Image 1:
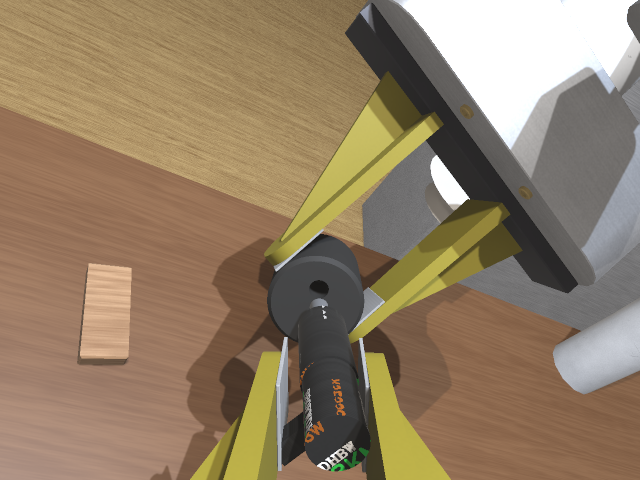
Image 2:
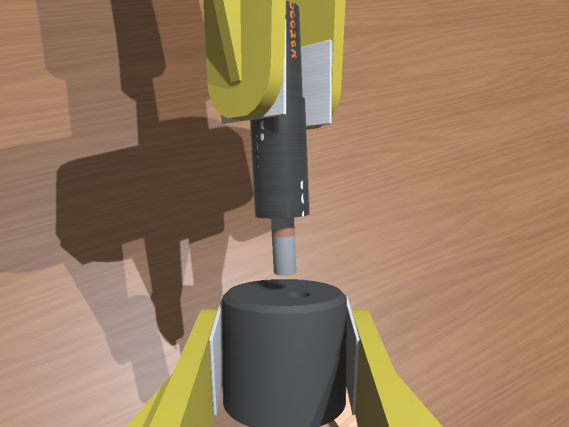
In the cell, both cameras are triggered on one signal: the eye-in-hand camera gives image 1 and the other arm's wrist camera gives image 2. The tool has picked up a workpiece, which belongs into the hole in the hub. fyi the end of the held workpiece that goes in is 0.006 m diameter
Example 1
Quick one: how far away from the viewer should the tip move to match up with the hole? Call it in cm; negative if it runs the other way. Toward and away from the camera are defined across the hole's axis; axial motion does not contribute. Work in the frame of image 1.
-0.40

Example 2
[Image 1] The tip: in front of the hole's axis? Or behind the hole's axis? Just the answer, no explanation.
Behind

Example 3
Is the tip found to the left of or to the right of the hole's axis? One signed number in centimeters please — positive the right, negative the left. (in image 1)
0.02

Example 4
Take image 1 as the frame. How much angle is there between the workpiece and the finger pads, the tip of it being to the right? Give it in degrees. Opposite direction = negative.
-4.0
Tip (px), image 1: (318,306)
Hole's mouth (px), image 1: (318,289)
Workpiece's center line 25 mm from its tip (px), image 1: (324,343)
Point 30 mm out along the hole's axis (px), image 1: (317,330)
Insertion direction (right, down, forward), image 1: [0.01, -0.27, 0.96]
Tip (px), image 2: (285,272)
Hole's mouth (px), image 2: (297,294)
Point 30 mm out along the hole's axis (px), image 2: (297,177)
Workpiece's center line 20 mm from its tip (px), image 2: (281,196)
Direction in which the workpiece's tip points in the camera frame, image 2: [0.05, 0.99, 0.11]
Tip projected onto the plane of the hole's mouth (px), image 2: (285,292)
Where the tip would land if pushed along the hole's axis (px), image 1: (319,300)

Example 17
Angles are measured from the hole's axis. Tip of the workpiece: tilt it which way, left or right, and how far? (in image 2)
2.6° to the left

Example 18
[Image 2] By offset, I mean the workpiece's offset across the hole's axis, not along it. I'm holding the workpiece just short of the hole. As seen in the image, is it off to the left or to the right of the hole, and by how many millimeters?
To the left, 3.1 mm

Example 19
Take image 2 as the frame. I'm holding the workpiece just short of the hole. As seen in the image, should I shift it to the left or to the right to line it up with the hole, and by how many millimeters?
To the right, 3.1 mm
